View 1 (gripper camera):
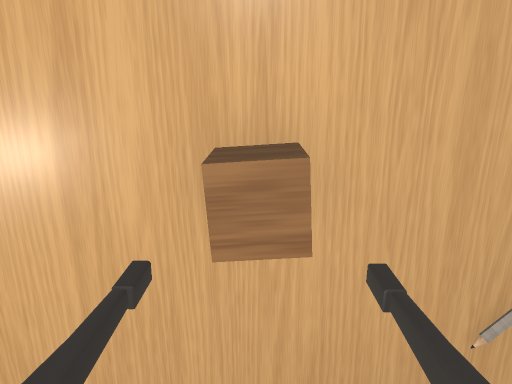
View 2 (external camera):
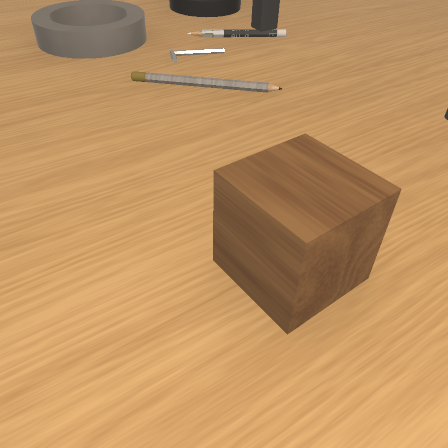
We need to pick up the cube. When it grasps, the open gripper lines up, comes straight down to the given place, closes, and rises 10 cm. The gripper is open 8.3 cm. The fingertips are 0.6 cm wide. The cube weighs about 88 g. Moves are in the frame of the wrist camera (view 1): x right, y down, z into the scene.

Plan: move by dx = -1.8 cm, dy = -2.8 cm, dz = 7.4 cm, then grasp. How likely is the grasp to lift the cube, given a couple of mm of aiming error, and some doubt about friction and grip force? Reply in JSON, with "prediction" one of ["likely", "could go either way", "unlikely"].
{"prediction": "unlikely"}

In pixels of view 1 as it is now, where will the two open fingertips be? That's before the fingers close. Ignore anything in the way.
(158, 196) and (296, 197)

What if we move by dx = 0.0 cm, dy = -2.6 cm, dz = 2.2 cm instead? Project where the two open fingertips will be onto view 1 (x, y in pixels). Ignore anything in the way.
(166, 201) and (350, 203)

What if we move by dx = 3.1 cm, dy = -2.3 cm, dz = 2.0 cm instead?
(234, 208) and (421, 210)

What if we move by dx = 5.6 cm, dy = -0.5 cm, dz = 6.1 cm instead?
(283, 237) and (430, 239)

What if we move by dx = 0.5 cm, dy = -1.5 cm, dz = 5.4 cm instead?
(191, 220) and (344, 222)
